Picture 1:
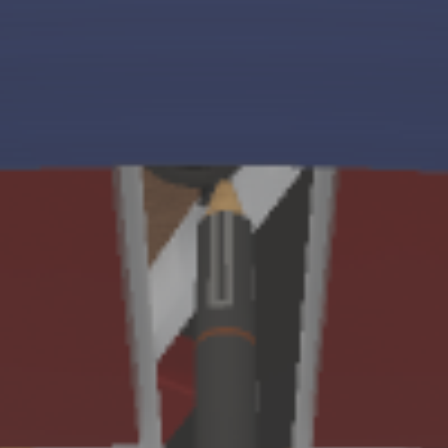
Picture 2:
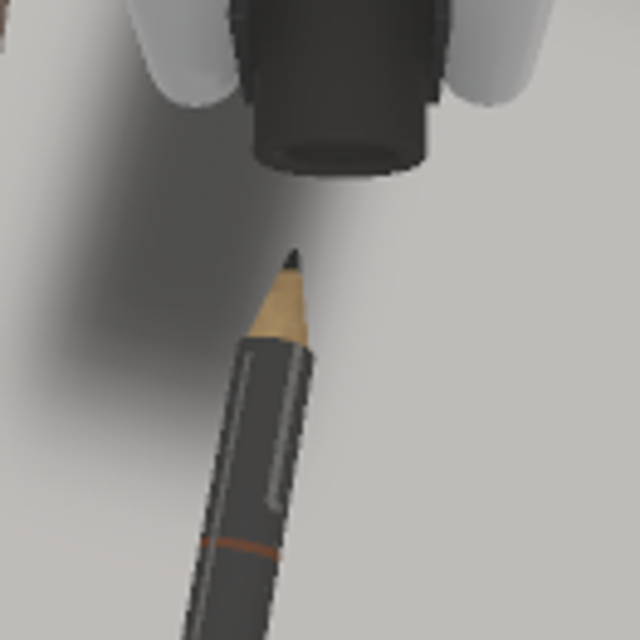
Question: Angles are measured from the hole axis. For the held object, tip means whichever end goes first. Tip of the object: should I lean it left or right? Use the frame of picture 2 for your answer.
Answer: Left.
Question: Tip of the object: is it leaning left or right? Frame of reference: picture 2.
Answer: Right.
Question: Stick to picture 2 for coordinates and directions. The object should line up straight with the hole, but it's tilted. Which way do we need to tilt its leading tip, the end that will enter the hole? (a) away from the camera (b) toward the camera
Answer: b
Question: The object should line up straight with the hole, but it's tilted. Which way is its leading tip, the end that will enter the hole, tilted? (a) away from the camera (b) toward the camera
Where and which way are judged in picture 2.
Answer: a
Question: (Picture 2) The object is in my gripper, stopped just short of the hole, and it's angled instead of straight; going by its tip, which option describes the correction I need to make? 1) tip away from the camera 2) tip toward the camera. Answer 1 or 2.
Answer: 2
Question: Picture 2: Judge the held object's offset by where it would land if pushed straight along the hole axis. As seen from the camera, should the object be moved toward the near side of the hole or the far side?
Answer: near
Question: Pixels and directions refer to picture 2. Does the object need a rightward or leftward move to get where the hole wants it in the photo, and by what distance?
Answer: Rightward, 5.2 mm
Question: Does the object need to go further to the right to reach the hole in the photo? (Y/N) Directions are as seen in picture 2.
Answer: Y
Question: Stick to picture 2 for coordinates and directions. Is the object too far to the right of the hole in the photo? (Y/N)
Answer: N
